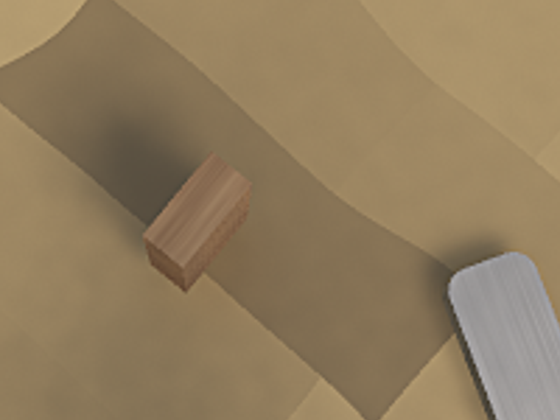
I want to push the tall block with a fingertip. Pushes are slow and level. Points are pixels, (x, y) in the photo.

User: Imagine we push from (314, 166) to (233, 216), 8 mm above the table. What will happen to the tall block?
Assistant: It slides along with almost no turn.
